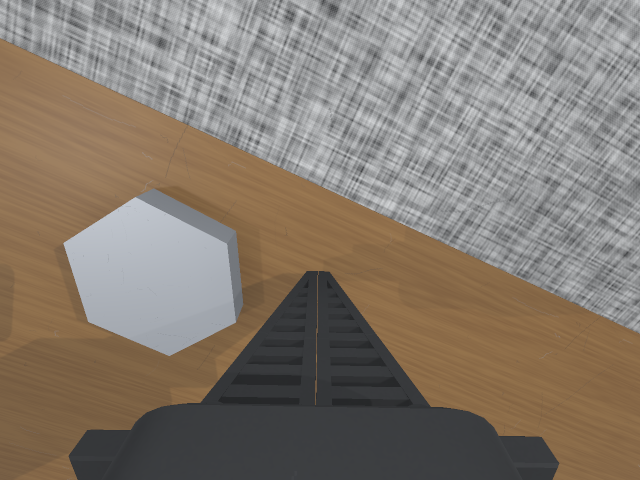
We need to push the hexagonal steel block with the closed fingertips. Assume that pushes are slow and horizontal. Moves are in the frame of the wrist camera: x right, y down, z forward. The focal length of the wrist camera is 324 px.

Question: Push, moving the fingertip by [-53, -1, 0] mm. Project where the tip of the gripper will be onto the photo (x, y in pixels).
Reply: [186, 279]

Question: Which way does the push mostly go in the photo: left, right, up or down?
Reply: left

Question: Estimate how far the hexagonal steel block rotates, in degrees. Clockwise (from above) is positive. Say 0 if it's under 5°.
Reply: 0
